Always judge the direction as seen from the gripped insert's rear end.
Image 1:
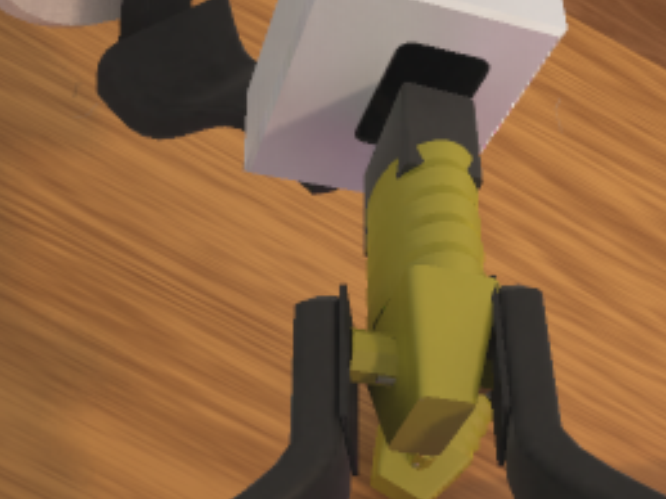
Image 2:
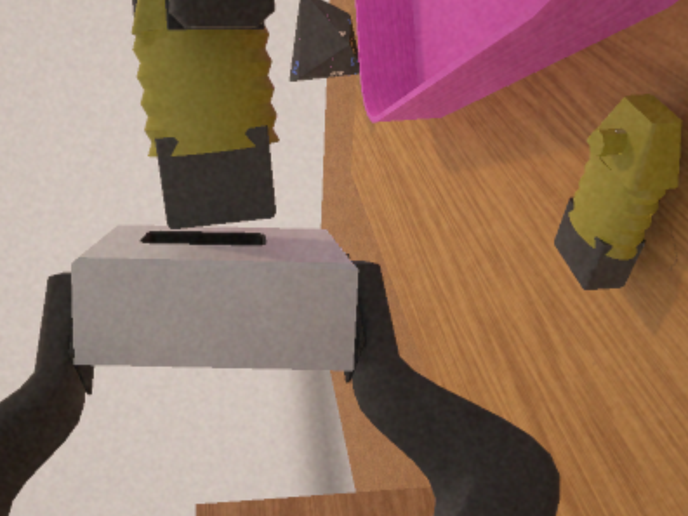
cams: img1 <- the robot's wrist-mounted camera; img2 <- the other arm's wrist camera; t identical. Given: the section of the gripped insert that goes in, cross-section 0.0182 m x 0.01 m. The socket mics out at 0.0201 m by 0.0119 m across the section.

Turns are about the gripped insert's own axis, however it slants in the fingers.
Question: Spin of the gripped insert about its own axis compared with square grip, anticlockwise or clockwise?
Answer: clockwise
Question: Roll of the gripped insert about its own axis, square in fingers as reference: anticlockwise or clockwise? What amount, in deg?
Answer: 21° clockwise
